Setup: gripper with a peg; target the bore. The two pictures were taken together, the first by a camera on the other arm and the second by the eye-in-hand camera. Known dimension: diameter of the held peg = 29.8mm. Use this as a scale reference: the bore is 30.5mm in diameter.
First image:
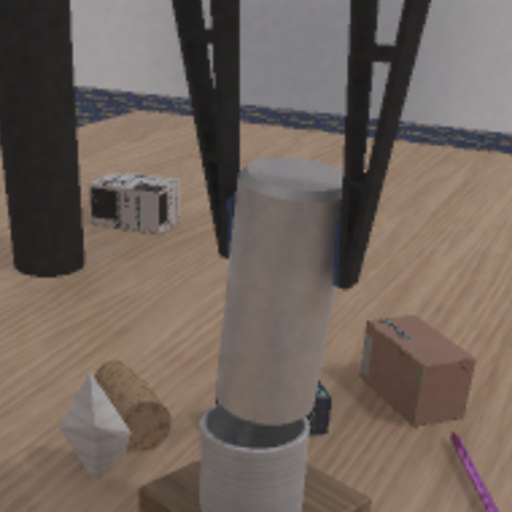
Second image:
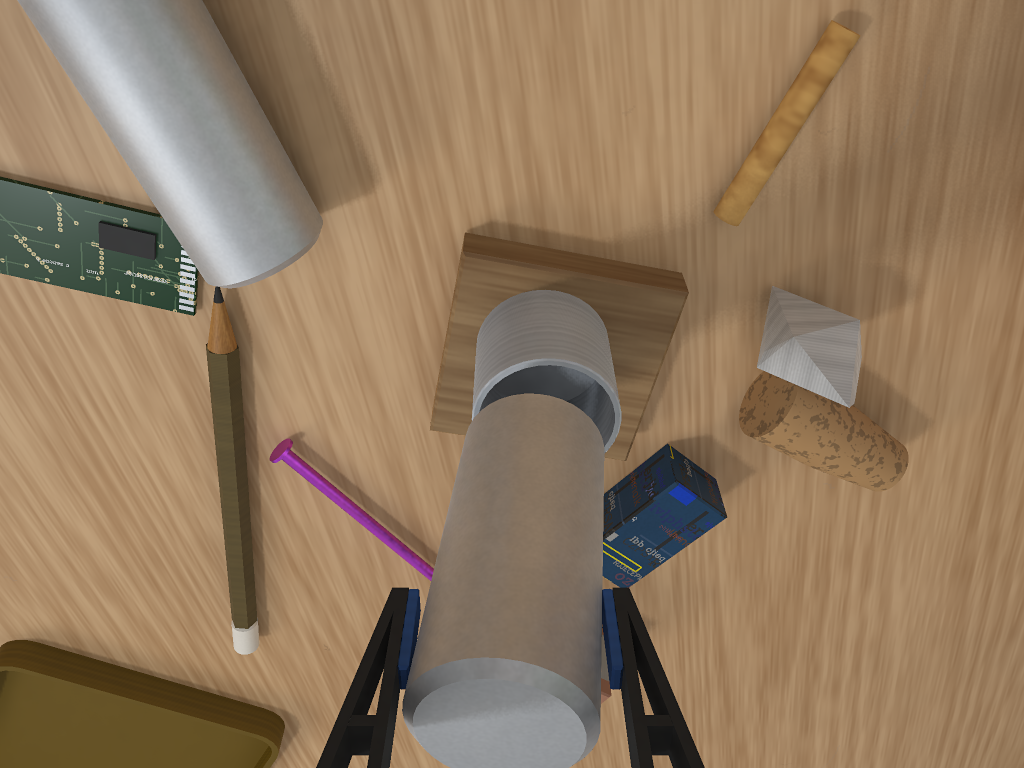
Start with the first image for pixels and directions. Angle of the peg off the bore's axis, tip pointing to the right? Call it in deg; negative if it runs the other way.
-4

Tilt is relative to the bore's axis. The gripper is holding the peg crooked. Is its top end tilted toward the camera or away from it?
toward

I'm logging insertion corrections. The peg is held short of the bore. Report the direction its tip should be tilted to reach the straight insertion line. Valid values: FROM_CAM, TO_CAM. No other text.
TO_CAM

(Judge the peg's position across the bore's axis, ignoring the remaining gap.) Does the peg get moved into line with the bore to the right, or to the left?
left

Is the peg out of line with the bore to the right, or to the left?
right

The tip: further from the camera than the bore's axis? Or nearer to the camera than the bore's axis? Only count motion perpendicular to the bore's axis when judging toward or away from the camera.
nearer

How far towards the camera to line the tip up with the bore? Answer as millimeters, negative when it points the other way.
-2
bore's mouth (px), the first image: [255, 422]
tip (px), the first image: [263, 401]
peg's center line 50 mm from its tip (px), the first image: [287, 242]
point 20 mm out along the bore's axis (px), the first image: [258, 363]
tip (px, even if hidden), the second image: [534, 445]
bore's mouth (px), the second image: [546, 421]
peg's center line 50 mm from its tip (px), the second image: [511, 633]
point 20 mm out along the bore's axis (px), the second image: [550, 482]
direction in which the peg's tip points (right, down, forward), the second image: [0.10, -0.57, 0.82]
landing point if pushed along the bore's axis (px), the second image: [534, 421]
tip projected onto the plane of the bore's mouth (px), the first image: [262, 425]

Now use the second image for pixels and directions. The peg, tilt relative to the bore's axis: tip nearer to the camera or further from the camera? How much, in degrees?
further, 1°
